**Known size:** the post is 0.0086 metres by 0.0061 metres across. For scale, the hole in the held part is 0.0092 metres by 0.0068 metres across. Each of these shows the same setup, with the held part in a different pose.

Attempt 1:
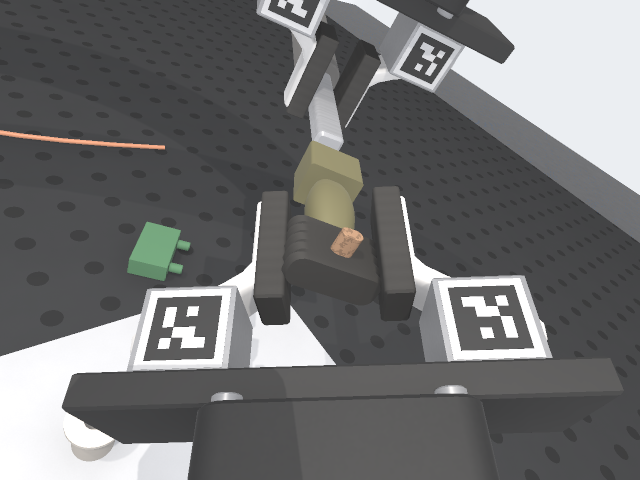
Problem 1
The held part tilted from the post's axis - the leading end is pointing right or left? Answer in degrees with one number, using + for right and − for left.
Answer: 2

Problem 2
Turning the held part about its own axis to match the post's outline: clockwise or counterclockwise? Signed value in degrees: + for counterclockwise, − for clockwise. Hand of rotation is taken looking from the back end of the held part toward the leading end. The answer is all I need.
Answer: 1

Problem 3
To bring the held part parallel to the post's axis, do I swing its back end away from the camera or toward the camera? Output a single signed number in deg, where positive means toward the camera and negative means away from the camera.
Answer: -7

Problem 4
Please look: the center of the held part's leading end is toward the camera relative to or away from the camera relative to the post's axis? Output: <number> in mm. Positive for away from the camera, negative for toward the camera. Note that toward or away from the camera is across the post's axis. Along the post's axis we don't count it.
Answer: 0

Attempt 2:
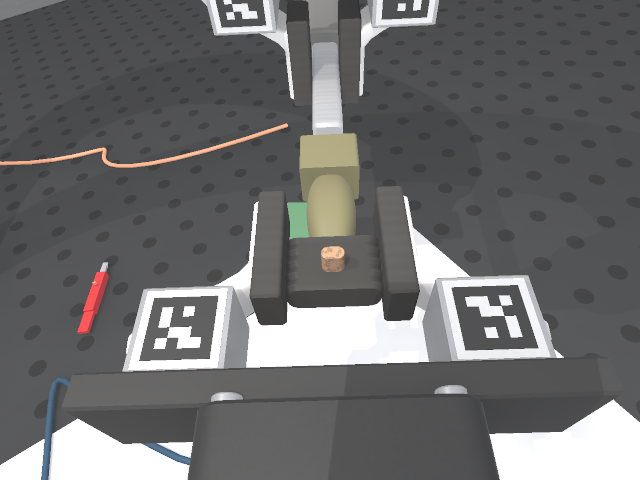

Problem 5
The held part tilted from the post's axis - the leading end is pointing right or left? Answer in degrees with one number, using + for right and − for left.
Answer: 0

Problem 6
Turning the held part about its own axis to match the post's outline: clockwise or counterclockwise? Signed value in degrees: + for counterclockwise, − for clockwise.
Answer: 0

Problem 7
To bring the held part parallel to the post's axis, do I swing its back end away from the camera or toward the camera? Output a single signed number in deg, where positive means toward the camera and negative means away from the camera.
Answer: 0

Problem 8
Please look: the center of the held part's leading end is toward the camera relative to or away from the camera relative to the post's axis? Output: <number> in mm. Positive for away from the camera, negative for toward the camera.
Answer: 0

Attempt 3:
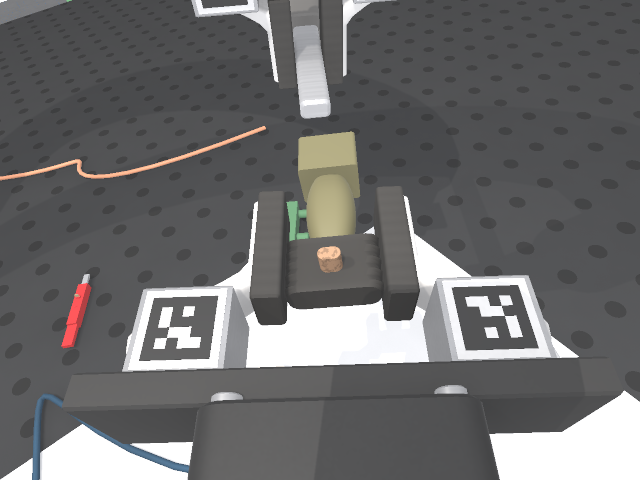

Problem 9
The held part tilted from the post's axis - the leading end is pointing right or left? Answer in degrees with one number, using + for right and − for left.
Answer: 4

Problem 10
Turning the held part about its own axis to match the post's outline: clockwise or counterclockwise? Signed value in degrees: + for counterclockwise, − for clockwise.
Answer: -5

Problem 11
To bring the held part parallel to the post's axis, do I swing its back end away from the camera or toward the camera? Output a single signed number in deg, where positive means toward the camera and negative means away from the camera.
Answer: 0

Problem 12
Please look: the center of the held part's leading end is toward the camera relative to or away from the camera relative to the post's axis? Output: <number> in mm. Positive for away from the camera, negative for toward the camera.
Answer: 4
